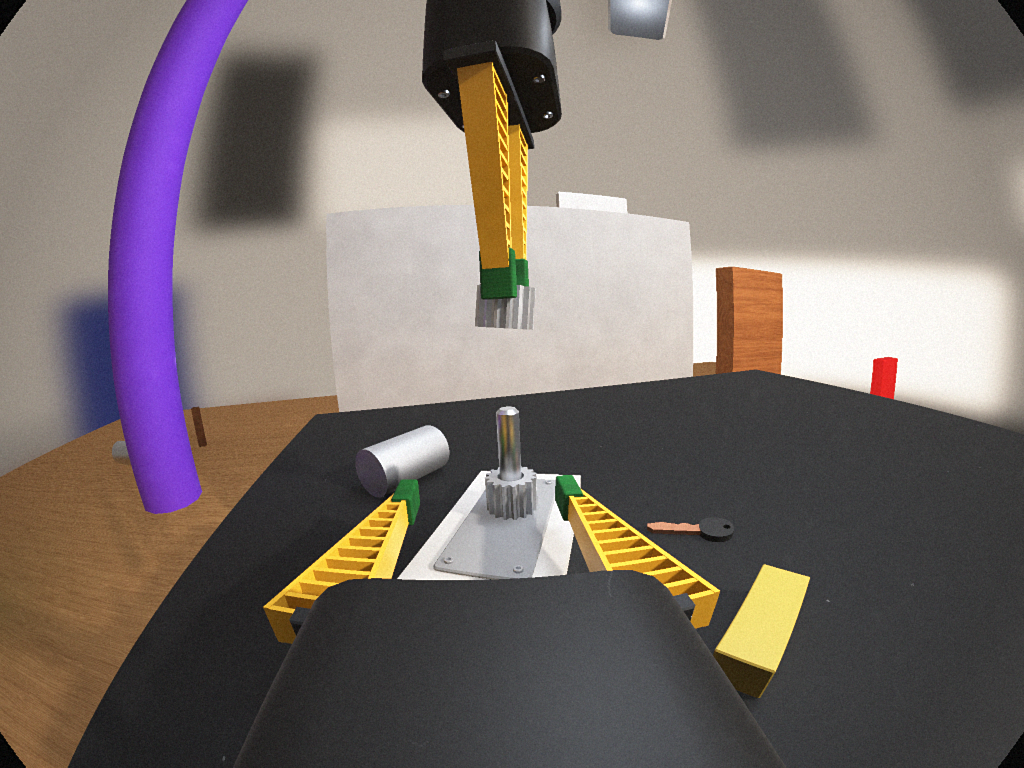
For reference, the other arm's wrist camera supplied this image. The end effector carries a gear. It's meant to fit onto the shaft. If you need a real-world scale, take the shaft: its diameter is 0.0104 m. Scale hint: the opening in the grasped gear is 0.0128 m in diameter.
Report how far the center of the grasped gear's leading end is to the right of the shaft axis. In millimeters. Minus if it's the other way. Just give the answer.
0
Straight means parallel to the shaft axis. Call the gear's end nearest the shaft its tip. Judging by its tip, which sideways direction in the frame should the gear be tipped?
Right
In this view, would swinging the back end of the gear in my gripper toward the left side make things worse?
No
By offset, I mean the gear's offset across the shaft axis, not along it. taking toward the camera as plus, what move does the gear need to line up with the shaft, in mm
-5 mm
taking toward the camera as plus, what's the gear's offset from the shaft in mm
+5 mm
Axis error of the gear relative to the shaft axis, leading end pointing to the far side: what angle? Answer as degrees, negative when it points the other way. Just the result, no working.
-1.7
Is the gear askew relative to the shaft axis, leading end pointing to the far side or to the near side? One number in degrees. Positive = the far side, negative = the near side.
-1.7
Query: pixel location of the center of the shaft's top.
(507, 408)
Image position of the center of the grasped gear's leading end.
(504, 327)
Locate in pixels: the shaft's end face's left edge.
(499, 408)
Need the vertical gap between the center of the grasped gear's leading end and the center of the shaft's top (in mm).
36 mm
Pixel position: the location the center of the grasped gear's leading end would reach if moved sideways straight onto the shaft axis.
(503, 327)
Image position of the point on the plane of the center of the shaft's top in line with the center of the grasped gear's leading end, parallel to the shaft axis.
(508, 411)
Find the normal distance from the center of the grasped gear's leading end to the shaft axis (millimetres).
5 mm
